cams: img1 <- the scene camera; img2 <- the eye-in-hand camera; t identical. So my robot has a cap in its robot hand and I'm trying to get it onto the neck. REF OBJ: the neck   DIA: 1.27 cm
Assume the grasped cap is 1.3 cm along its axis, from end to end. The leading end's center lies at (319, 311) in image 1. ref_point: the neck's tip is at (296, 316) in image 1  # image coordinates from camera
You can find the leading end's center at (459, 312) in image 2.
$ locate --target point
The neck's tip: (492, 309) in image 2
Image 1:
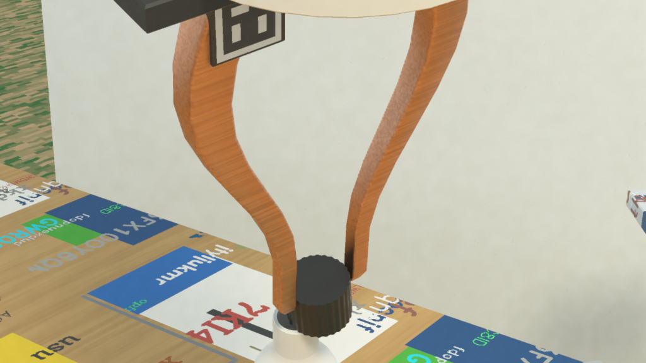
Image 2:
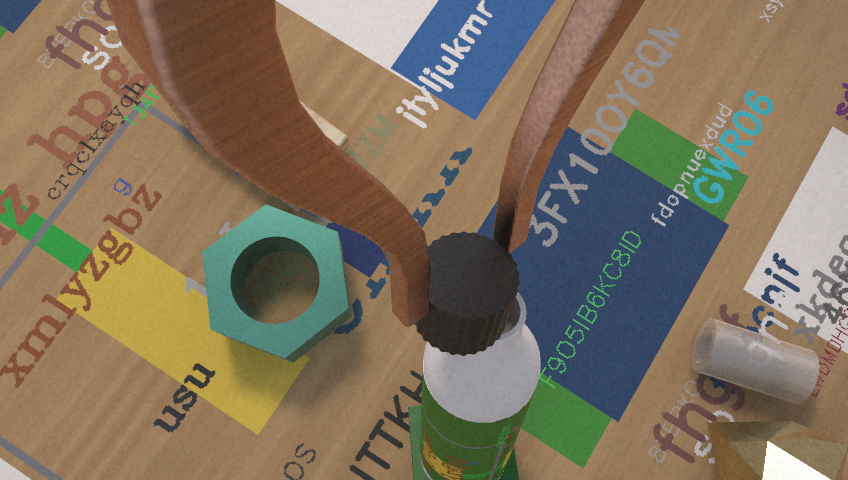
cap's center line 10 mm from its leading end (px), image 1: (317, 287)
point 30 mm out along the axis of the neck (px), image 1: (296, 235)
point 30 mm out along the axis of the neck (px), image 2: (510, 223)
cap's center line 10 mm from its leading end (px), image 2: (466, 283)
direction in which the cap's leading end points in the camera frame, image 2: [-0.08, 0.57, 0.82]
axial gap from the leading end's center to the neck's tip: 1.2 mm
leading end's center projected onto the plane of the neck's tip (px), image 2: (458, 315)
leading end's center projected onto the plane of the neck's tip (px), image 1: (319, 314)

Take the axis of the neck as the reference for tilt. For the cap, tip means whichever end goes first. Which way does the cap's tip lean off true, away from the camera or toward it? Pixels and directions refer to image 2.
Toward

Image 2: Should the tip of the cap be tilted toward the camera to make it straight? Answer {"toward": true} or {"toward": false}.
{"toward": false}

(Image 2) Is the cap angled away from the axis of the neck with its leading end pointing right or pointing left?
left

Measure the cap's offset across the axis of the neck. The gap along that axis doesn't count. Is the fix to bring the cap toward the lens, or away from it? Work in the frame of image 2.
Away from the lens, 2.2 mm.

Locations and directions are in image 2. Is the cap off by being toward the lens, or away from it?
Toward the lens, 2.2 mm.

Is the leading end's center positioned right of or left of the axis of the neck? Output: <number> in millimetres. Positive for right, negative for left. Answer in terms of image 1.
6.4

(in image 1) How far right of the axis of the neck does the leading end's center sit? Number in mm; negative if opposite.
6.4
